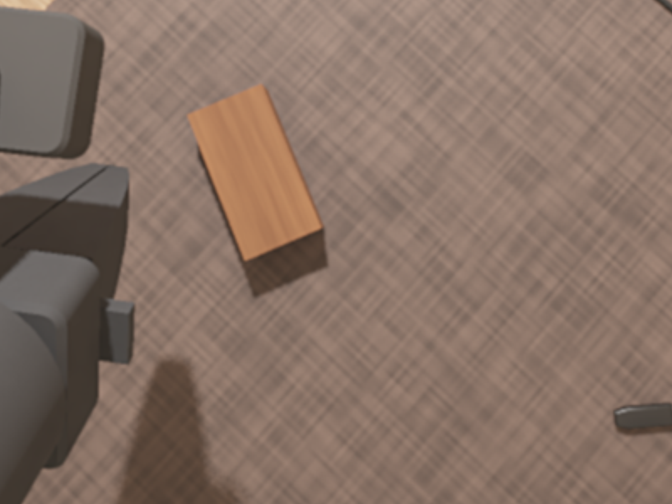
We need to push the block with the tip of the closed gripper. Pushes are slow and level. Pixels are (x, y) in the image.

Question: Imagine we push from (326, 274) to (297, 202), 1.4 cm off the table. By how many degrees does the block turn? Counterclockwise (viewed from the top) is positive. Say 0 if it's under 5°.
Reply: 8
